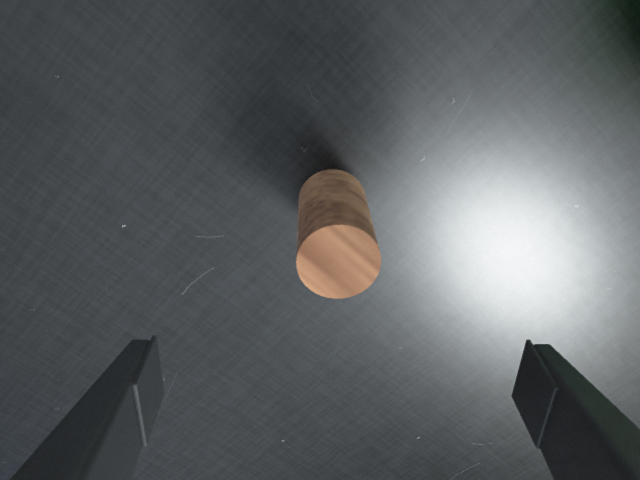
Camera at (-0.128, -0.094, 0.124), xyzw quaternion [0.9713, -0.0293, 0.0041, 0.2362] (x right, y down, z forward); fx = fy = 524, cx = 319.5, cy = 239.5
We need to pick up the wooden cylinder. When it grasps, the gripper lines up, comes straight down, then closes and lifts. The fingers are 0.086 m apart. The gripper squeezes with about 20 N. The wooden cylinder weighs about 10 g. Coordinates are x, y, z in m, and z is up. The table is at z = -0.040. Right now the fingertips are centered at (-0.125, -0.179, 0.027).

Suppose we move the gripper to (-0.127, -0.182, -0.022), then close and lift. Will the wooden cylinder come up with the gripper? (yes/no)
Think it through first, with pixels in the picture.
Open fingertips: (194, 273) and (458, 277)
Their height above the table: 0.018 m
Way in: clear.
The fingers overlap it by 0.024 m from their tips.
They only catch its edge, so the first finger pushes it aside.
Answer: no

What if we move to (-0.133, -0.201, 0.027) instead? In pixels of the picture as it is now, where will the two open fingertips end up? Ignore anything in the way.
(146, 433) and (477, 435)

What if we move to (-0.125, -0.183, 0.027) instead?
(163, 378) and (514, 382)

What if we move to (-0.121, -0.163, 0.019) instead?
(175, 292) and (533, 297)

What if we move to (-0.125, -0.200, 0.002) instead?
(195, 365) and (480, 367)
